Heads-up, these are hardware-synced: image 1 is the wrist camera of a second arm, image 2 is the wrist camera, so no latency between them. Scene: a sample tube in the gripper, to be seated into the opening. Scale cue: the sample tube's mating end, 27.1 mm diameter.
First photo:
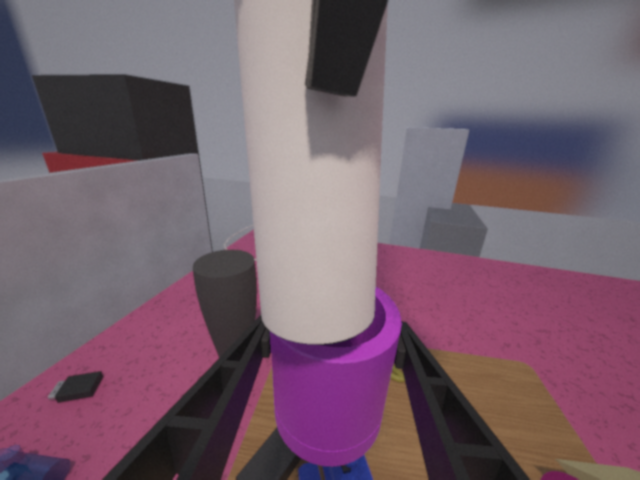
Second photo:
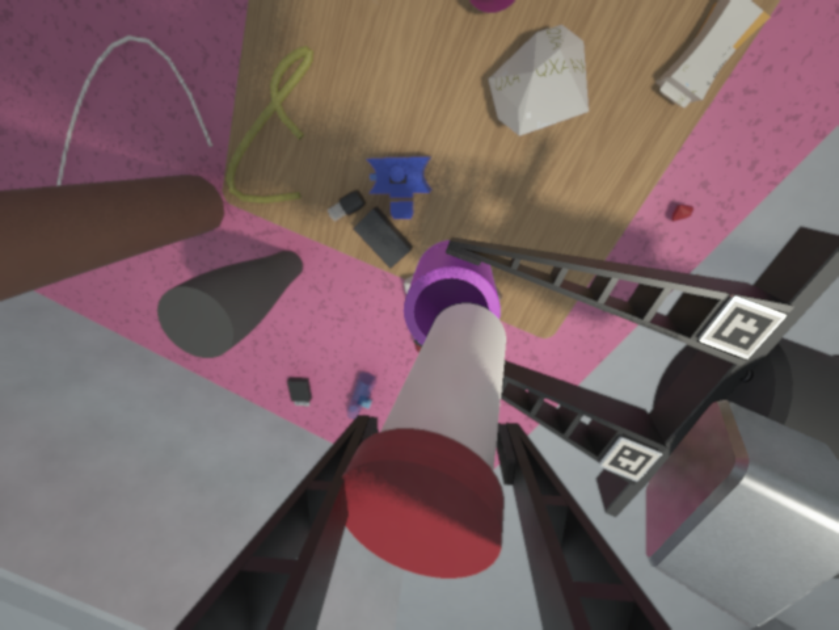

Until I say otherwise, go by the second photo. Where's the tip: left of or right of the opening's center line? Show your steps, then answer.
Tip at (468, 336), opening at (451, 313)
Gap along the axis ≈ 5.4 mm
Pushed straight in, it lands at (468, 329)
Its miss has a component of 17.0 px right
Scale that way ≈ 2.65 px/mm
Offset = 17.0 / 2.65 = 6.4 mm
Final answer: right
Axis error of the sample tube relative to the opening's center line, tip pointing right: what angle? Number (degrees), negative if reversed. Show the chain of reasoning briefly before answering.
Tip at (468, 336)
50 mm back along its center line: (440, 433)
If it were straight, that would be at (472, 435)
The difference has a component of 32.3 px left
At about 4.11 px/mm, that's 32.3 / 4.11 = 7.9 mm
Its tail end leans asin(7.9 / 50) = 9° that way, so its tip points right
Final answer: +9
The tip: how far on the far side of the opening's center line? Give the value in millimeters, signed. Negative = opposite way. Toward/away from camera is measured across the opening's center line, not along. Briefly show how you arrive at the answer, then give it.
The second photo: tip at (468, 336), opening at (451, 313)
The first photo: tip at (318, 311), opening at (334, 308)
Let g be the gap along the axis, d the offset away from the second photo's camera, and s the offset to the right in the second photo
s ≈ 6.4 mm
In the second photo it looks 8.1 mm out along the axis: 0.42 g + 0.91 d - 0.05 s = 8.1
In the first photo it looks -1.1 mm out along the axis: 0.78 g - 0.23 d - 0.59 s = -1.1
Solving: g = 5.4 mm, d = 6.8 mm
Final answer: +6.8
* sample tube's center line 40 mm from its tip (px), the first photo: (314, 137)
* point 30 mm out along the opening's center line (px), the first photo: (342, 205)
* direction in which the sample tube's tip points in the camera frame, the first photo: [0.02, 0.96, 0.28]
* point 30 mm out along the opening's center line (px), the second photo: (448, 355)
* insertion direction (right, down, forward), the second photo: [0.10, -0.42, 0.90]
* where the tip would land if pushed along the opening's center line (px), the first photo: (317, 328)
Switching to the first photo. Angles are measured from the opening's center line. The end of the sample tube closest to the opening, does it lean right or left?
It leans right.
